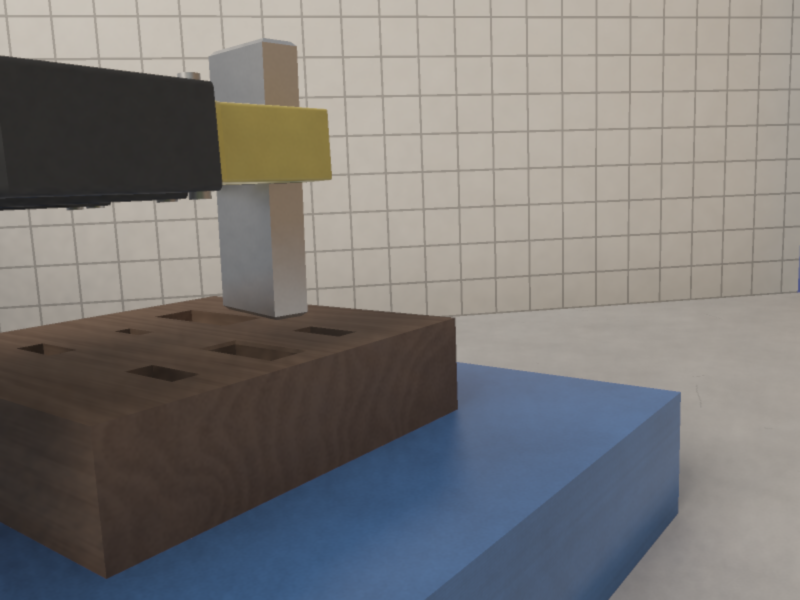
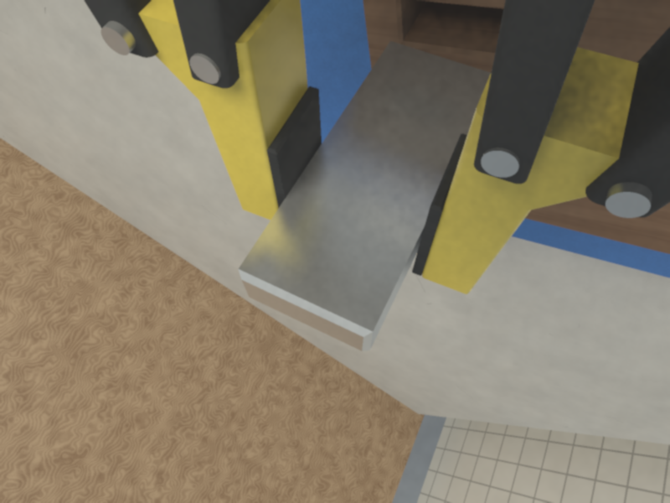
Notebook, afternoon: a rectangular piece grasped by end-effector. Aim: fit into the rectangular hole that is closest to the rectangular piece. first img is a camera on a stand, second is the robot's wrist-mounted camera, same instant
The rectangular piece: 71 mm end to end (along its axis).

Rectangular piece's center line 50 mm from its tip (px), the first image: (255, 128)
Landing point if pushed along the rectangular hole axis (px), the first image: (266, 346)
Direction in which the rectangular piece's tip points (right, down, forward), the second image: [0.45, -0.79, 0.42]
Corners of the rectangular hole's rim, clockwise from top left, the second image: (399, 0), (515, 12), (508, 57), (401, 43)
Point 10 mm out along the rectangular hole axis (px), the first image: (249, 313)

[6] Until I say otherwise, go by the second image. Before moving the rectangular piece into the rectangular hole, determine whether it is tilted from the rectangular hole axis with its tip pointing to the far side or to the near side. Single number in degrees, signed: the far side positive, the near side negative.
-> -0.6
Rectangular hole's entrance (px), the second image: (453, 29)
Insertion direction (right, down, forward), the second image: [0.42, -0.80, 0.43]
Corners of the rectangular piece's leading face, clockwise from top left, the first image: (229, 309), (253, 305), (301, 315), (276, 320)
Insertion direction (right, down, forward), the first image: [0.04, 0.99, 0.15]
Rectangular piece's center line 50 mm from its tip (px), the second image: (351, 228)
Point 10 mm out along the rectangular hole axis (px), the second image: (440, 54)
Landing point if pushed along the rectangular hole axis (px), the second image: (453, 48)
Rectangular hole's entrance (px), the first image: (252, 349)

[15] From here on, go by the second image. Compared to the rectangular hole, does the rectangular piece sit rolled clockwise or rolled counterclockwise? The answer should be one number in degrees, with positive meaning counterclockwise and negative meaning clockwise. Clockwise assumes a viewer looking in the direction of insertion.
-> -9.8

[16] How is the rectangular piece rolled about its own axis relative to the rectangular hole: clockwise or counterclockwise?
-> Clockwise

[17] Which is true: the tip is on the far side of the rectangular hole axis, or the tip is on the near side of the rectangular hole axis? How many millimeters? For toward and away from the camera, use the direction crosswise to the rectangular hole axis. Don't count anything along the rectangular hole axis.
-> Far side, 5 mm

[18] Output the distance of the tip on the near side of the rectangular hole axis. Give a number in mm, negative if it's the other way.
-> -5
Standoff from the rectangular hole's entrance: 10 mm

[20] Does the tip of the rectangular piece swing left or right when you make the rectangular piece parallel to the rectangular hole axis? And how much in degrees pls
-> Left, 1.3°

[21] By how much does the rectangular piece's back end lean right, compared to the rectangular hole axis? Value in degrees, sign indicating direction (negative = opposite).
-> -1.3
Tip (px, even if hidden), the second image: (440, 72)
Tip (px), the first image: (264, 312)

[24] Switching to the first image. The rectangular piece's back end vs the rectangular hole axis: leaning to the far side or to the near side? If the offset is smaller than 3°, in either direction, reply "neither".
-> neither
